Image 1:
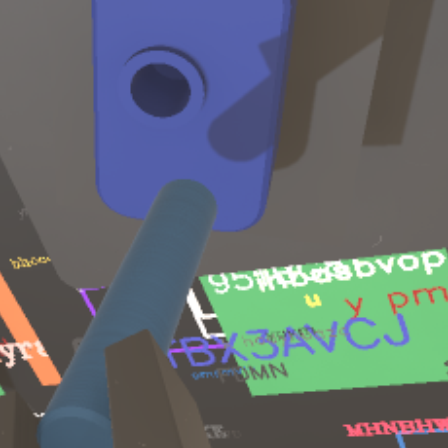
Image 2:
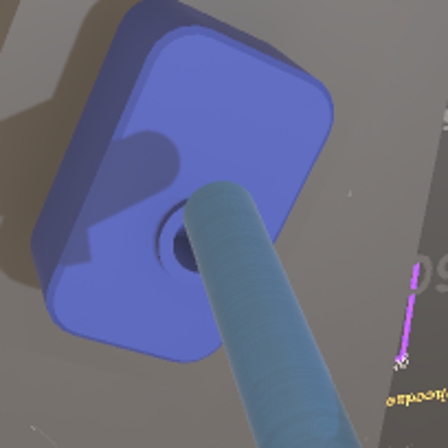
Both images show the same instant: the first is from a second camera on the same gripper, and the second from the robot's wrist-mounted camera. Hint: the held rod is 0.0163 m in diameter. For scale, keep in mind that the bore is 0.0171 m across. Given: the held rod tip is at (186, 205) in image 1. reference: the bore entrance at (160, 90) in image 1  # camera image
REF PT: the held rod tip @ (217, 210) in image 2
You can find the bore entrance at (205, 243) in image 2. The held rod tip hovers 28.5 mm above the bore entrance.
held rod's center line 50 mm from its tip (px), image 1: (144, 303)
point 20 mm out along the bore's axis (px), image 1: (144, 126)
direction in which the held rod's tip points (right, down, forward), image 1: [0.33, -0.43, 0.84]
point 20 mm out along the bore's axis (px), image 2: (227, 276)
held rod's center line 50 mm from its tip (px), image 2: (273, 354)
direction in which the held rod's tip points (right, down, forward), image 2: [-0.26, -0.60, 0.76]
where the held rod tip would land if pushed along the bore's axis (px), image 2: (186, 166)
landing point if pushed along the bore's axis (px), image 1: (205, 149)
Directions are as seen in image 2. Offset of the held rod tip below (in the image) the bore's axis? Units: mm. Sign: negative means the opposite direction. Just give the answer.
-21.6
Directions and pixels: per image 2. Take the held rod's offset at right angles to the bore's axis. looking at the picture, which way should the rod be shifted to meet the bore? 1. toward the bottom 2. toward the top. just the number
1
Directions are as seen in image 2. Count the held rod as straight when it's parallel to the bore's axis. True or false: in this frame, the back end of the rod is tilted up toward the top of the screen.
False
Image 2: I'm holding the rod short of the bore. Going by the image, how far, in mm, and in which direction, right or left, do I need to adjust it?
4.0 mm, right
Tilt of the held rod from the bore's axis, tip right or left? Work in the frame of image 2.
right
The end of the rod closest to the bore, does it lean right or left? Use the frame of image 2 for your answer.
It leans right.
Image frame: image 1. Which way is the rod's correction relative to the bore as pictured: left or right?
Left
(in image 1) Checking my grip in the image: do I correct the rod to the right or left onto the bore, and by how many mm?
Left, 17.8 mm
